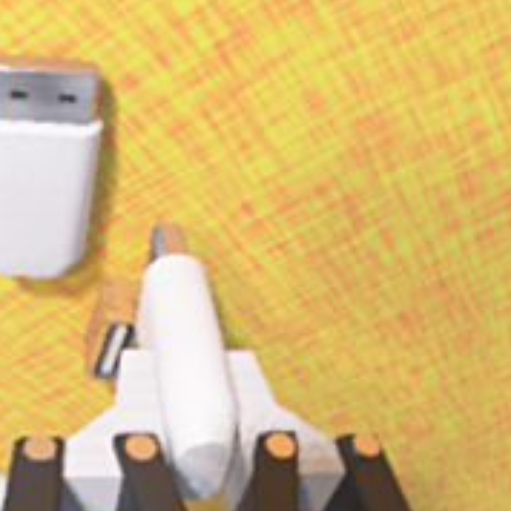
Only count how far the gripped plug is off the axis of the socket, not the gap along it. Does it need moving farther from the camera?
Yes.
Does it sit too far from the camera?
No.
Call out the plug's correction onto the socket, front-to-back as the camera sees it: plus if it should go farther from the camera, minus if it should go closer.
+33.8 mm
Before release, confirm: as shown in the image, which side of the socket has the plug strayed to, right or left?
Right
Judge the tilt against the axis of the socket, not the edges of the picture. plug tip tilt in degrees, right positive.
-1.7
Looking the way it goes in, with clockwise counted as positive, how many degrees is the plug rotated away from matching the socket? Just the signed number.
-9.0
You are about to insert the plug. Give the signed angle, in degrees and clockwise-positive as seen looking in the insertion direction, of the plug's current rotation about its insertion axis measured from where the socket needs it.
-9.0°
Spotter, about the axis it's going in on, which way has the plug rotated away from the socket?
Counterclockwise
